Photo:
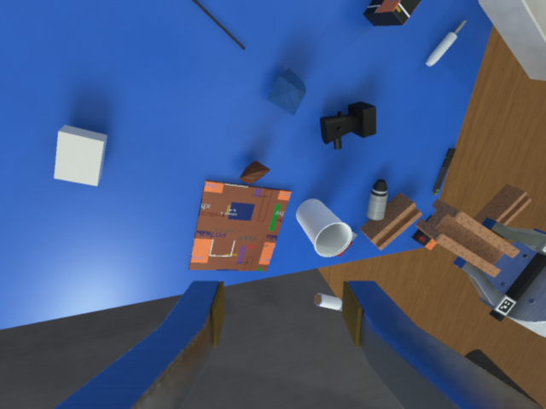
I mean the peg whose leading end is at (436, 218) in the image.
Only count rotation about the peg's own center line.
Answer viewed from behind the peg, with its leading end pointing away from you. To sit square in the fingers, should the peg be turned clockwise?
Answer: Yes
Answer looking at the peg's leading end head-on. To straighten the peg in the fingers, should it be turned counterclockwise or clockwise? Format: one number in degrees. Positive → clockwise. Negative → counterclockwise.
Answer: -6.6
